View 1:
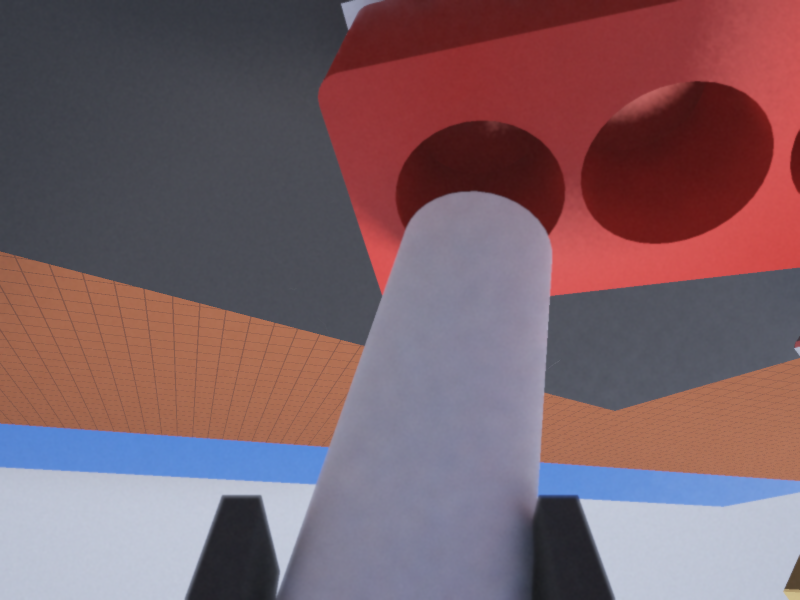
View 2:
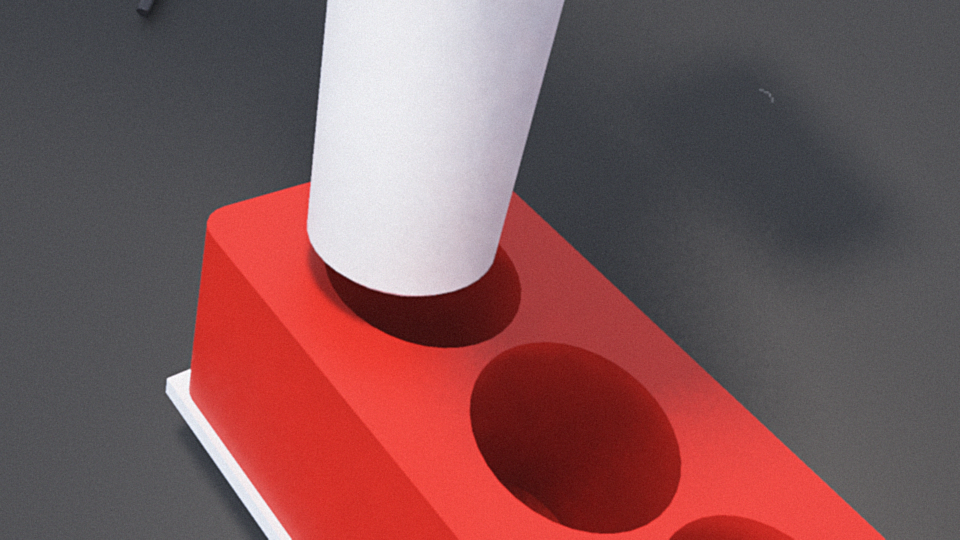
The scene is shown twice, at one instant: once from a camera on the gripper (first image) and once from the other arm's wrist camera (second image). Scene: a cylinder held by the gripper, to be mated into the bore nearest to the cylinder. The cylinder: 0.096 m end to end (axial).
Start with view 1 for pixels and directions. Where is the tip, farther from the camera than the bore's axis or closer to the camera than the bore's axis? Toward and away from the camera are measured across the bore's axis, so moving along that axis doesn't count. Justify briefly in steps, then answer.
View 1: tip at [476, 249], bore at [478, 200]
View 2: tip at [401, 241], bore at [425, 269]
Let g be the gap along the axis, d the offset away from view 1's camera, and s the offset to the right in view 1
s ≈ -0.4 mm
In view 1 it looks 10.5 mm out along the axis: 0.52 g + 0.85 d = 10.5
In view 2 it looks 3.0 mm out along the axis: 0.74 g - 0.47 d - 0.48 s = 3.0
Solving: g = 8.4 mm, d = 7.2 mm
Answer: farther

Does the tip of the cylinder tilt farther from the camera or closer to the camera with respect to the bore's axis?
closer

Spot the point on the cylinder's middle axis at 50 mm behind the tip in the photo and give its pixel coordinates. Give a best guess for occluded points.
[437, 444]

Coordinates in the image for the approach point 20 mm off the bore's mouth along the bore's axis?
[479, 254]

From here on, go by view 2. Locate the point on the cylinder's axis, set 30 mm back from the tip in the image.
[430, 82]

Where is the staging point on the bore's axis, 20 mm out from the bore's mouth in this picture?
[456, 185]

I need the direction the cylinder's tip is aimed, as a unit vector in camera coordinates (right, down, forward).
[-0.20, 0.76, 0.62]

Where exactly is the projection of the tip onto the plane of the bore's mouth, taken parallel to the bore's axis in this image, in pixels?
[390, 275]

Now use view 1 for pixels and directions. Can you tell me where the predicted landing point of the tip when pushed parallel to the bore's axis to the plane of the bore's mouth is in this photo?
[476, 227]

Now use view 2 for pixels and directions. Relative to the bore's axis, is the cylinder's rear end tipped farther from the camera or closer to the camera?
farther

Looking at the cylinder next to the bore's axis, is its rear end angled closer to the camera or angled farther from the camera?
farther

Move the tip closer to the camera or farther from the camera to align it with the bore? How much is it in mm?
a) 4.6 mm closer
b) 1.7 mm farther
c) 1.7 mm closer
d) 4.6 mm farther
d
